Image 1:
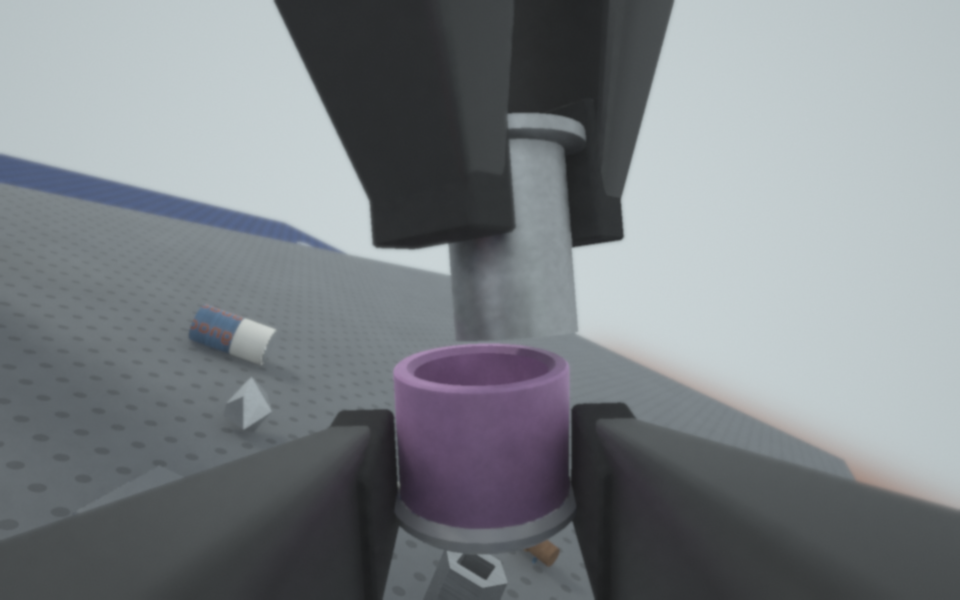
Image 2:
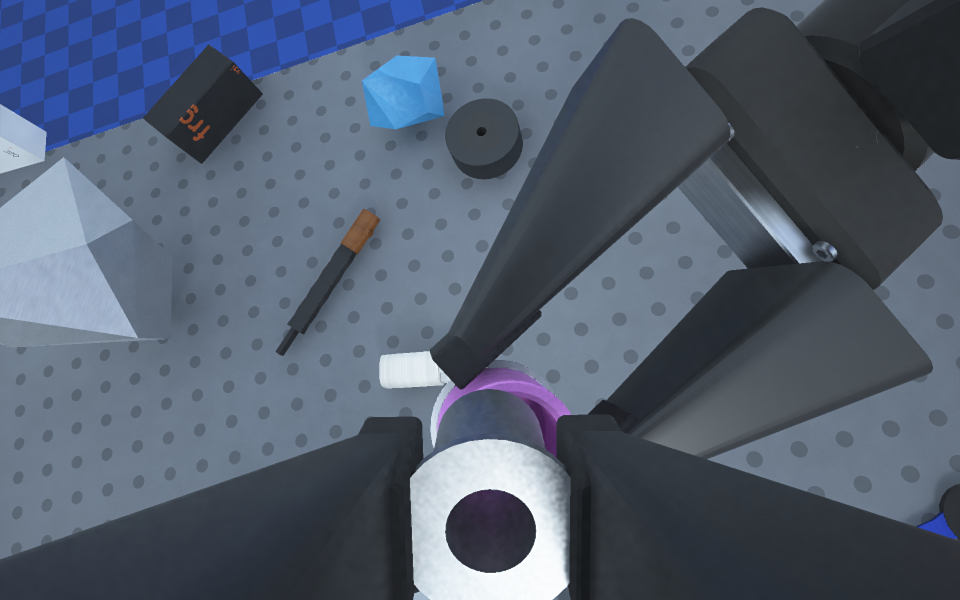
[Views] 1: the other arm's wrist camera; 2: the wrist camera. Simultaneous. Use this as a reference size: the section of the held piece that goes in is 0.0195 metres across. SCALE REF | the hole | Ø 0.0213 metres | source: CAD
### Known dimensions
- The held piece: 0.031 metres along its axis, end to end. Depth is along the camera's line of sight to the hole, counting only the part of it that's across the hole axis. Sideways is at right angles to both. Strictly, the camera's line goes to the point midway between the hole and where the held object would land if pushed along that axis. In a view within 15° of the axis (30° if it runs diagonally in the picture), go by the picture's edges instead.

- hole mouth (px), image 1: [481, 363]
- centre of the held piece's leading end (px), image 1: [516, 335]
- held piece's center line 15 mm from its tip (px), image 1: [509, 241]
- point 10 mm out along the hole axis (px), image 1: [479, 300]
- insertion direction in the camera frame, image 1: [0.03, 0.99, 0.16]
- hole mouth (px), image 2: [511, 451]
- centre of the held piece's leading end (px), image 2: [489, 439]
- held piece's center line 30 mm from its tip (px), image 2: [490, 527]
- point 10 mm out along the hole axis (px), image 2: [519, 466]
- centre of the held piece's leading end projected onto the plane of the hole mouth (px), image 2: [487, 434]
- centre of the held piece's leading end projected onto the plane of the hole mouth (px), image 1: [517, 360]
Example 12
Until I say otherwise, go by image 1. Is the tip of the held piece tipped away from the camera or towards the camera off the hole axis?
towards
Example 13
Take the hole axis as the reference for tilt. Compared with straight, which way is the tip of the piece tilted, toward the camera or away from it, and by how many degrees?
Toward the camera, 10°
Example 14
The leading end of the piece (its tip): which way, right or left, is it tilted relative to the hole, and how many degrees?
Right, 3°
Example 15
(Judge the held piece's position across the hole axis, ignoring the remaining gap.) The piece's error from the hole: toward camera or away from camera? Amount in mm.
Away from camera, 1.3 mm.
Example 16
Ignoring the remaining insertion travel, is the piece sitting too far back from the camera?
Yes.
